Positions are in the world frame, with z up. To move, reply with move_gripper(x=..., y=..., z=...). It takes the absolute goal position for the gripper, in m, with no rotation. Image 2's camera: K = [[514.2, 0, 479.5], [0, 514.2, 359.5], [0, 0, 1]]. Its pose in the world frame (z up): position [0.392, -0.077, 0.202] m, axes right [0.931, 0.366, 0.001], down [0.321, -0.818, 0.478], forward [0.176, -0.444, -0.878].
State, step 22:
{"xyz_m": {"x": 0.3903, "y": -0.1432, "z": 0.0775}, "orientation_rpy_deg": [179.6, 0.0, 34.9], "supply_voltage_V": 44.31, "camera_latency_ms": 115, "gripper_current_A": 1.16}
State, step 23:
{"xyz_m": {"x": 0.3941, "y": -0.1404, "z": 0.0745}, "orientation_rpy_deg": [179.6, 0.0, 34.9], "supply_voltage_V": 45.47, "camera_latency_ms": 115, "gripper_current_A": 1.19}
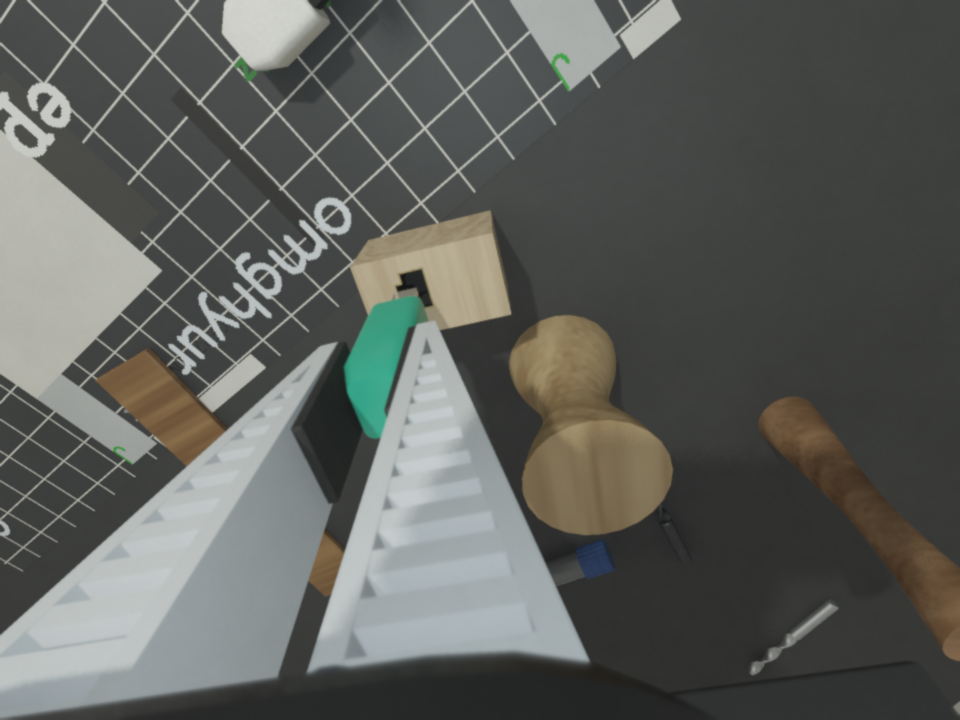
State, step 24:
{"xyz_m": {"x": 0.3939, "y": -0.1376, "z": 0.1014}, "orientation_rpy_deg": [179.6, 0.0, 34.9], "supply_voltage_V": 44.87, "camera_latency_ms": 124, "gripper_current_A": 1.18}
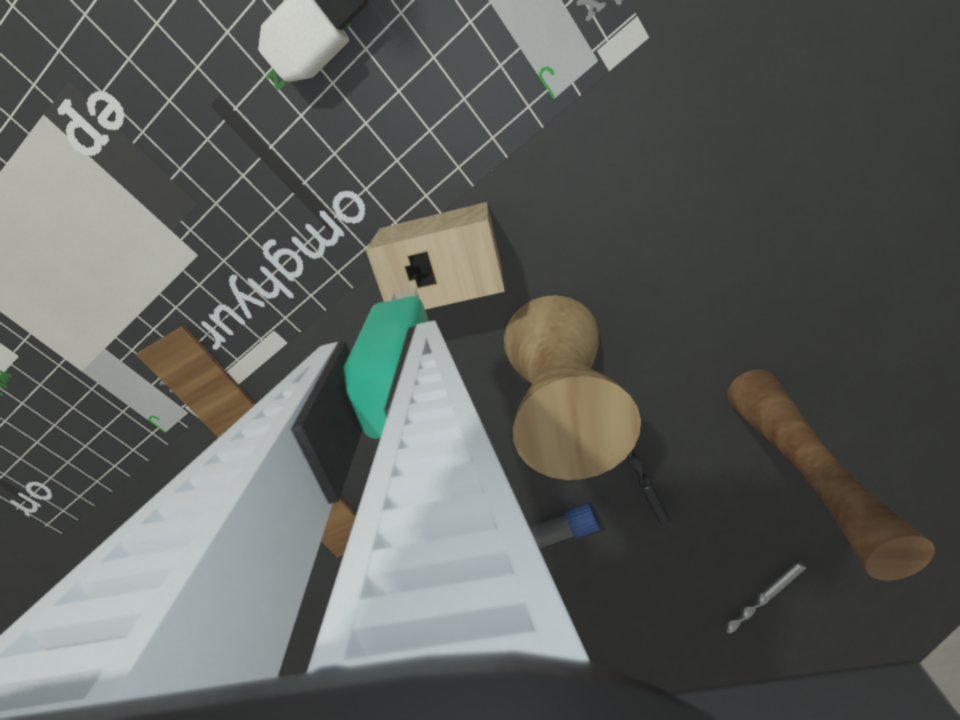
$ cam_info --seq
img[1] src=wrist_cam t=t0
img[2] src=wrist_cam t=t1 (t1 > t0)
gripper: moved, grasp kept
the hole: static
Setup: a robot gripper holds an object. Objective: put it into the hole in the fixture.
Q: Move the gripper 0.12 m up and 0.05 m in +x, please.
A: move_gripper(x=0.4439, y=-0.1376, z=0.2214)

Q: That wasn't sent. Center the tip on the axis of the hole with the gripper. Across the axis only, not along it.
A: move_gripper(x=0.3939, y=-0.1376, z=0.1014)
